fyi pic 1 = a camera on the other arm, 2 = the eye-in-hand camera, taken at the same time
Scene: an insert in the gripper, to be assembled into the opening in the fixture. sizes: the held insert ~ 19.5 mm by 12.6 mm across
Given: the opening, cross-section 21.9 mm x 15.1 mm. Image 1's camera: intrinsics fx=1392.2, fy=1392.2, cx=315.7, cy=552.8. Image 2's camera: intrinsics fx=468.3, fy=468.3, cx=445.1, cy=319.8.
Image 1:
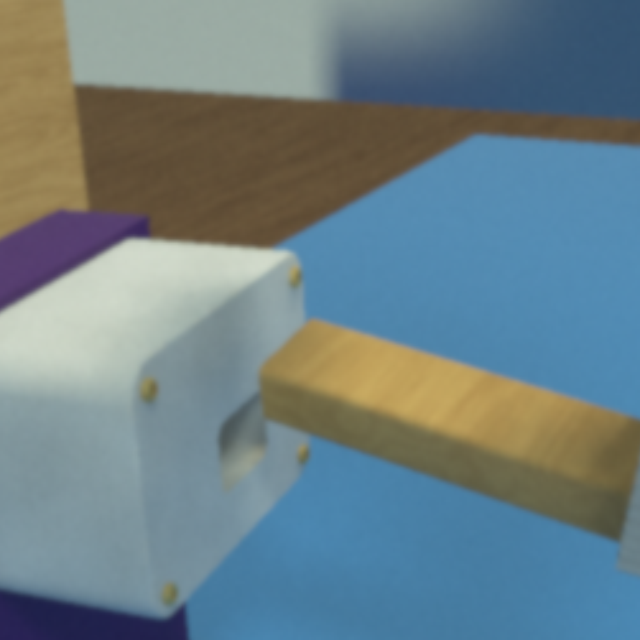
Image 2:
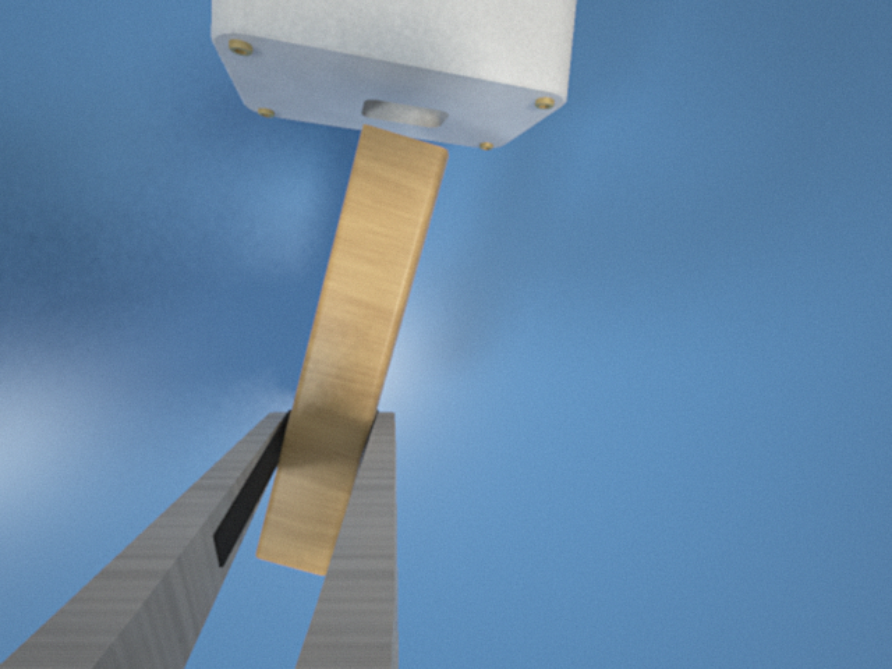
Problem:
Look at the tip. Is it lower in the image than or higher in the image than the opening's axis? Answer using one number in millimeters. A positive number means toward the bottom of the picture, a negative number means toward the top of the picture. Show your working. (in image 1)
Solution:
Tip at (289, 368), opening at (243, 440)
Gap along the axis ≈ 11.4 mm
Pushed straight in, it lands at (235, 362)
Its miss has a component of 76.8 px toward the top of the picture
Scale that way ≈ 5.13 px/mm
Offset = 76.8 / 5.13 = 15.0 mm
Answer: -15.0

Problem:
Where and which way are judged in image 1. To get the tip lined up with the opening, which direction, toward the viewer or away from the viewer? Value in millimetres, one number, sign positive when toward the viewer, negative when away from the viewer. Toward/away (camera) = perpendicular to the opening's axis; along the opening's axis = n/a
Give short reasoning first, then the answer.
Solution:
Image 1: tip at (289, 368), opening at (243, 440)
Image 2: tip at (407, 142), opening at (404, 114)
Let g be the gap along the axis, d the offset away from image 1's camera, and s the offset downward in image 1
s ≈ -15.0 mm
In image 1 it looks 6.8 mm out along the axis: 0.91 g + 0.41 d + 0.01 s = 6.8
In image 2 it looks 1.2 mm across the axis (right is positive): 0.84 d - 0.54 s = 1.2
Solving: g = 11.3 mm, d = -8.2 mm
Answer: -8.2

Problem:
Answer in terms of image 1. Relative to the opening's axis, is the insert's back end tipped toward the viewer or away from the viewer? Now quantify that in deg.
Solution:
7° toward

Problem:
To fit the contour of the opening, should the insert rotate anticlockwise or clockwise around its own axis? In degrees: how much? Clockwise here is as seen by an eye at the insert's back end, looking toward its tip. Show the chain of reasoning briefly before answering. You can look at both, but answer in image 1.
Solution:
Across its tip, its midline runs from (286, 341) to (292, 395)
Matched to the opening, that would run from (291, 337) to (287, 398)
So it's rolled about 14° anticlockwise
Answer: 14° clockwise

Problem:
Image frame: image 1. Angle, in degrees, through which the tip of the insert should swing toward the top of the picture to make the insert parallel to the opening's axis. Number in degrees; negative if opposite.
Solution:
-10

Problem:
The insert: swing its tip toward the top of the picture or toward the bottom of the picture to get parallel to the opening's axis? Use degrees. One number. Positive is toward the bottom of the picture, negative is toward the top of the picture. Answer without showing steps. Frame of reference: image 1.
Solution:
10

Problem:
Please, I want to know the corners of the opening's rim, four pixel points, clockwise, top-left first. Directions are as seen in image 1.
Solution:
(217, 427), (263, 385), (268, 453), (222, 498)

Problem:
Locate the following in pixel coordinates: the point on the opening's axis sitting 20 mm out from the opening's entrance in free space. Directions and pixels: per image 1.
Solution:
(337, 453)

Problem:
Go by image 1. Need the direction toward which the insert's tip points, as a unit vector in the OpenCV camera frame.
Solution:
[-0.84, -0.33, 0.43]

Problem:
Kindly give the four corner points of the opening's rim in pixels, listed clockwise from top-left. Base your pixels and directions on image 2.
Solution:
(364, 97), (452, 112), (438, 128), (360, 116)

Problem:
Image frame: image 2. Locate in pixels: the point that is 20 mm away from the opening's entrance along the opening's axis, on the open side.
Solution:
(399, 192)

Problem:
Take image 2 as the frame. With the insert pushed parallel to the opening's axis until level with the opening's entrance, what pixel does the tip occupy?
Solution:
(411, 90)
